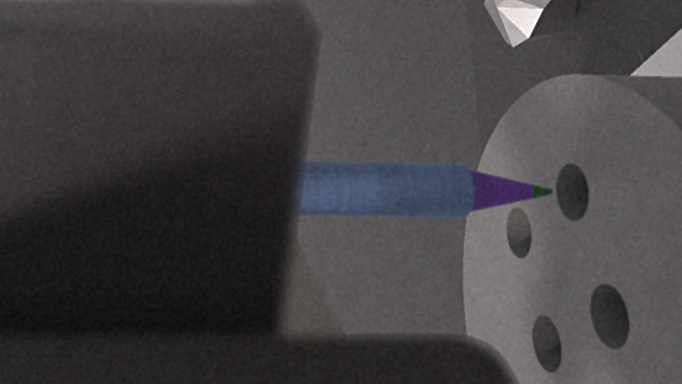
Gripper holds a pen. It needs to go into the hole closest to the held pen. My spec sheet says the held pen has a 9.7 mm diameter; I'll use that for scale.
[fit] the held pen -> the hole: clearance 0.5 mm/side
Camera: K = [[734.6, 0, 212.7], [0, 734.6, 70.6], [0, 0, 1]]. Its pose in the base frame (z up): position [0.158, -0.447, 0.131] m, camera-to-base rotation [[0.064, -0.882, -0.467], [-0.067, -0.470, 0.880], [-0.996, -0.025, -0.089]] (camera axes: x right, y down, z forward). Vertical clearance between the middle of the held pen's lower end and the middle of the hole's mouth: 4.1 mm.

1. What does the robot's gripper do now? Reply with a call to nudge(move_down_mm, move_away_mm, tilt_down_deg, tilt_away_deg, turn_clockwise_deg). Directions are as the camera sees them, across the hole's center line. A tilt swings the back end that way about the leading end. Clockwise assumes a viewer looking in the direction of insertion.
nudge(0.0, 0.1, 0, 0, 0)
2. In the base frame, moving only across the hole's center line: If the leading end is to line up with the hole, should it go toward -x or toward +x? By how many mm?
0.0 mm
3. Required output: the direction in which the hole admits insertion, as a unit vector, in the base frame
[0.00, 0.00, -1.00]
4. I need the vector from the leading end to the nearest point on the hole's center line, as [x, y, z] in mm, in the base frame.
[0.0, 0.1, 0.0]
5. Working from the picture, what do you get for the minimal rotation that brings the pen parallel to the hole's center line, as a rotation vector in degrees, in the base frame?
[0, 0, 0]
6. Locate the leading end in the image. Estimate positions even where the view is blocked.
(551, 191)
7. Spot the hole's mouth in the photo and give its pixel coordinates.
(572, 192)
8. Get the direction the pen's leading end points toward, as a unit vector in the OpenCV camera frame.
[1.00, 0.03, 0.09]
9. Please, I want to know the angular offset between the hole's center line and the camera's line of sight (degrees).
59.0 deg
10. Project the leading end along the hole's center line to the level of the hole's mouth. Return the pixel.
(572, 192)
